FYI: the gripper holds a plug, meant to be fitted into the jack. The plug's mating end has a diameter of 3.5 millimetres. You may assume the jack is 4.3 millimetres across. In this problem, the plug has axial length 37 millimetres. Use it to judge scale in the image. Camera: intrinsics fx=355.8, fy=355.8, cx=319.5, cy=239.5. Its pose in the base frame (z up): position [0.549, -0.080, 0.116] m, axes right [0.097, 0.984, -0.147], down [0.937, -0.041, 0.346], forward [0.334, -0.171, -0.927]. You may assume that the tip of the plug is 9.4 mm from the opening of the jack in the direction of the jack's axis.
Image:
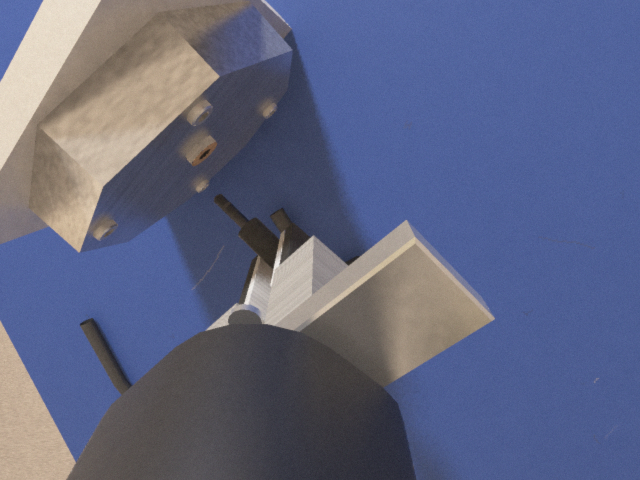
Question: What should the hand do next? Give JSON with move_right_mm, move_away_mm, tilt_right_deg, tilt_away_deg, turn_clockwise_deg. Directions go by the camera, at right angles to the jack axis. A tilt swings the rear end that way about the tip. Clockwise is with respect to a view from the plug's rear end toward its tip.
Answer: {"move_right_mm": 6.5, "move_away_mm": -11.7, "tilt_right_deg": -1, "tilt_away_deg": 16, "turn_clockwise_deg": 0}

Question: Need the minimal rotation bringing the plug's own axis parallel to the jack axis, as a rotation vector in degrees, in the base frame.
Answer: [-9, 11, -8]

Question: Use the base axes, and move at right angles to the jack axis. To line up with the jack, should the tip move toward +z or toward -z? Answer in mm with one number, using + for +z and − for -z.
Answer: 7.7

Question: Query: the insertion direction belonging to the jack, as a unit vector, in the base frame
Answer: [-0.78, -0.62, 0.00]
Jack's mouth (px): (204, 154)
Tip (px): (216, 197)
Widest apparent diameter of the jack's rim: 15 px
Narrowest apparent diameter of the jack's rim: 4 px
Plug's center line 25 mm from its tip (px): (272, 250)
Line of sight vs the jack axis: 77°
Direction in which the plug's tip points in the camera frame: [-0.73, -0.68, 0.12]
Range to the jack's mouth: 10.8 cm
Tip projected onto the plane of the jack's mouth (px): (194, 175)
